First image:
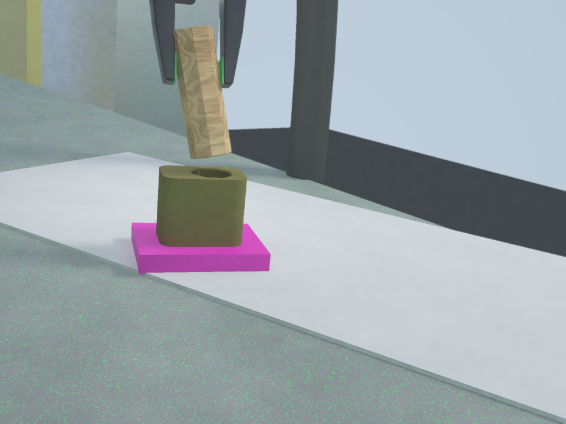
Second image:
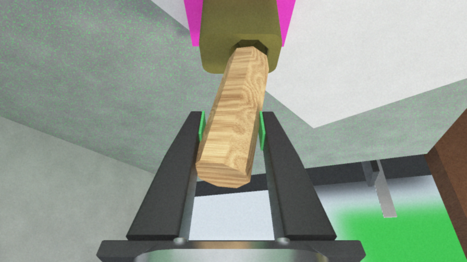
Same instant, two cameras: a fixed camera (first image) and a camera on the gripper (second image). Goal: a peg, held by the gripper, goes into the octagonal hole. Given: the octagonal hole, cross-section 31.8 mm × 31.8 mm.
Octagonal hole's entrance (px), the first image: x=211, y=172
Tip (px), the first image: x=211, y=155
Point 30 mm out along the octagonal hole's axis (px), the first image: x=214, y=136
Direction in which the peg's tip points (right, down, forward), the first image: [0.14, 0.97, 0.18]
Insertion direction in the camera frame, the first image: [-0.10, 0.96, 0.27]
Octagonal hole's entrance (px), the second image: x=248, y=55
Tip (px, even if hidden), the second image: x=248, y=63
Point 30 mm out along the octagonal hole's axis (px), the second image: x=249, y=83
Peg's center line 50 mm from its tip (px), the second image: x=237, y=108
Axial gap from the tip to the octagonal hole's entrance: 13.3 mm
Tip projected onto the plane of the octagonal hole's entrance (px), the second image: x=248, y=51
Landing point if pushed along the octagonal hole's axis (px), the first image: x=210, y=171
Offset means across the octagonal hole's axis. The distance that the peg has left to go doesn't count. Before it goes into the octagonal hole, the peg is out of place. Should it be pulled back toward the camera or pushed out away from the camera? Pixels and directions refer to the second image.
Pushed out
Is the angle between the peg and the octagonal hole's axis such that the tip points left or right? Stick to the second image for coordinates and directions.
Right
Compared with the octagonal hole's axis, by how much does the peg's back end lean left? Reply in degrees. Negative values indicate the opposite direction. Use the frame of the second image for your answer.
+11
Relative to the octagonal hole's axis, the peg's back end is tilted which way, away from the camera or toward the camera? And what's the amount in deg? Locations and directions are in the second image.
Toward, 10 degrees
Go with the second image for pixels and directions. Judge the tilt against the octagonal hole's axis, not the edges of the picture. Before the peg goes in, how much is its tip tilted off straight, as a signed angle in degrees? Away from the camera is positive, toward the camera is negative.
+10°
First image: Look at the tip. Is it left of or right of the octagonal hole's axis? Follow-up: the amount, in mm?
Left, 1.1 mm
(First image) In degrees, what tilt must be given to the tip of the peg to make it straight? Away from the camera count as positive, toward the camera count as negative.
+6°
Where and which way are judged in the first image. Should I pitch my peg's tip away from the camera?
Yes.
